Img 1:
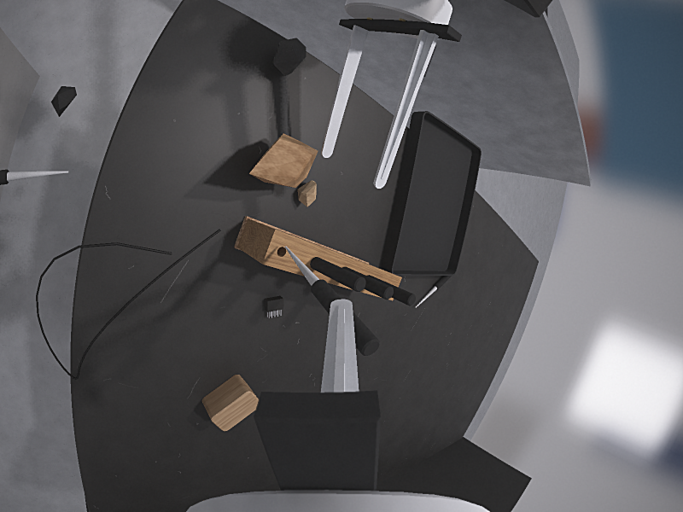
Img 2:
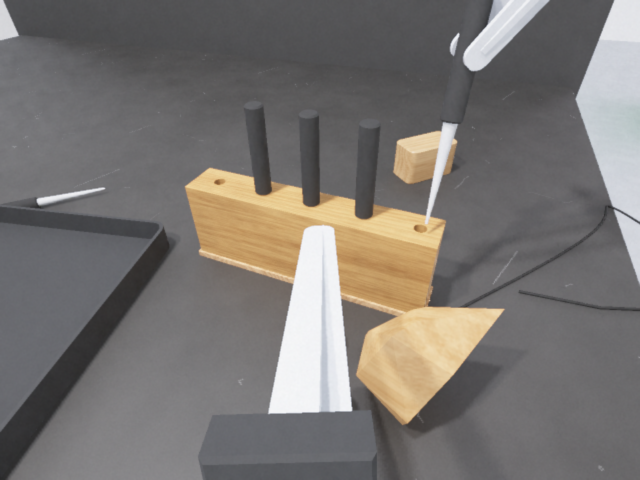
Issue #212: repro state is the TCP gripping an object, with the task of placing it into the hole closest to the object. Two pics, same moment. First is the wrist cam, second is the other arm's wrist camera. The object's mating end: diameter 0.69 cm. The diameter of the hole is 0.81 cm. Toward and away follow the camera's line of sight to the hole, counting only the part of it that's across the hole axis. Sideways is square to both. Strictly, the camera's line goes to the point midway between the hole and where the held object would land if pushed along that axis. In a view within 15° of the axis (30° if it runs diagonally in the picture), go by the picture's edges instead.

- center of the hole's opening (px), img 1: (281, 251)
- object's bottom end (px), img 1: (285, 246)
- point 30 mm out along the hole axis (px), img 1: (301, 262)
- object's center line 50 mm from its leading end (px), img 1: (314, 282)
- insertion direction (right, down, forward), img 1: [-0.61, -0.27, 0.74]
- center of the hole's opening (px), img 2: (420, 228)
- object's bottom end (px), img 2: (426, 223)
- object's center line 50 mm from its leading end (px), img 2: (448, 132)
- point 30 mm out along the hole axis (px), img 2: (428, 183)
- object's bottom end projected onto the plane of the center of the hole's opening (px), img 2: (424, 234)
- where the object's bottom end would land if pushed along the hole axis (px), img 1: (280, 244)

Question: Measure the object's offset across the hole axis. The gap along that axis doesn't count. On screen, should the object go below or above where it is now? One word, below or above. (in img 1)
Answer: below

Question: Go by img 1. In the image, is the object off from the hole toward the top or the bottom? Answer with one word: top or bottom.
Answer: top

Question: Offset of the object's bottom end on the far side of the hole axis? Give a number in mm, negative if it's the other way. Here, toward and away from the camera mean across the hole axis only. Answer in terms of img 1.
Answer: -4

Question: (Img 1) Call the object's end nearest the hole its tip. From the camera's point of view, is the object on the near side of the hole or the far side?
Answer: The near side.
